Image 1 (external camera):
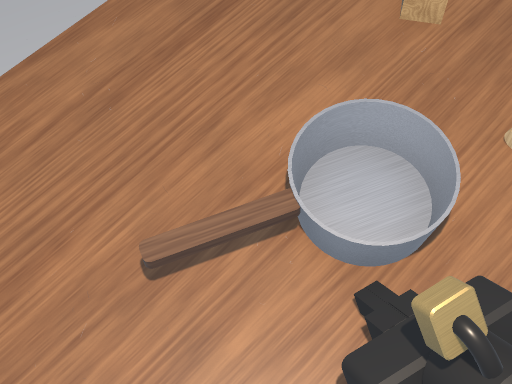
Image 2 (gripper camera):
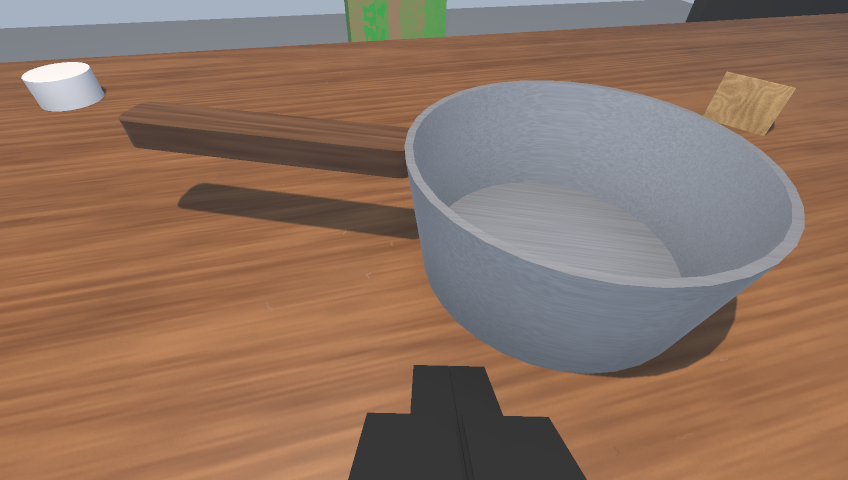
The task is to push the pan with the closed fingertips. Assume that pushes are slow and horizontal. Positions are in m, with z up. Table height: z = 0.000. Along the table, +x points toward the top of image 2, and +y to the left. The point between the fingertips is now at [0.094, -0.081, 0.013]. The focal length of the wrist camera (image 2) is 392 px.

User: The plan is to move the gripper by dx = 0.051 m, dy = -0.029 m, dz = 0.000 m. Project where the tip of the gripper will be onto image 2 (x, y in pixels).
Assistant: [507, 284]

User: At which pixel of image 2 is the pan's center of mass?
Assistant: [542, 219]

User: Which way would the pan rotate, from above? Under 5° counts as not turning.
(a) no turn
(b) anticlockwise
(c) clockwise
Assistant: a

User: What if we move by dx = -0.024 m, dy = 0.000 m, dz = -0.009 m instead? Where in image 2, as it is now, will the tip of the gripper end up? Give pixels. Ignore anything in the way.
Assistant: [449, 477]

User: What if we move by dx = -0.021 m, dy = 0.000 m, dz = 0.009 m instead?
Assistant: [452, 447]

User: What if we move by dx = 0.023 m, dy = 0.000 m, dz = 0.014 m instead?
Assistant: [447, 315]

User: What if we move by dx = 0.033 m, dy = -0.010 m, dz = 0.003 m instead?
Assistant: [468, 311]
